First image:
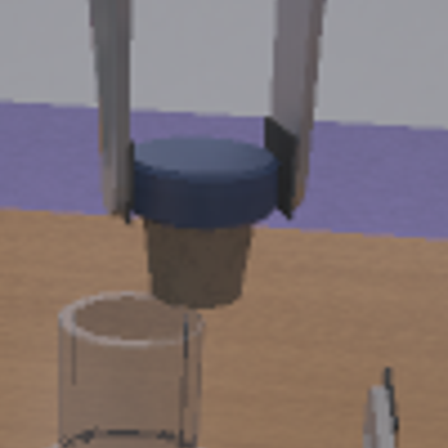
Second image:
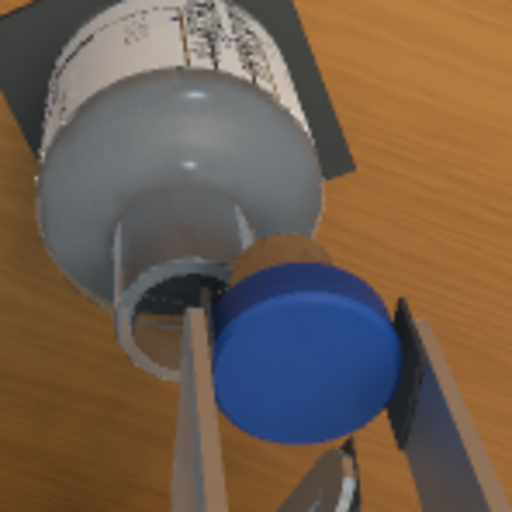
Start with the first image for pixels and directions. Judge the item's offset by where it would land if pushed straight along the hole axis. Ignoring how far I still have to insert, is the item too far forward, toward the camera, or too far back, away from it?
It's too far back.
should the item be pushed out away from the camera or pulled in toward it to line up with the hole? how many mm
pulled in toward the camera, 12.5 mm
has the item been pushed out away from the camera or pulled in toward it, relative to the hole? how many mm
pushed out away from the camera, 12.5 mm
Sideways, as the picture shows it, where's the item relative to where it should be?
Too far right
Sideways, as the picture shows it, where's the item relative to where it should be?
Too far right
